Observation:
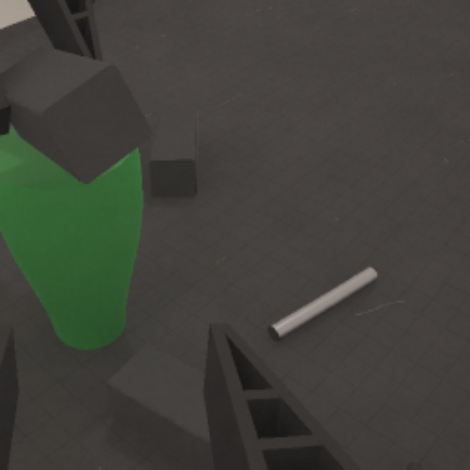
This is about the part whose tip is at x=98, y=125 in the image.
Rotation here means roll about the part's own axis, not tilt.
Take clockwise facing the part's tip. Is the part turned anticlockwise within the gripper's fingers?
Yes
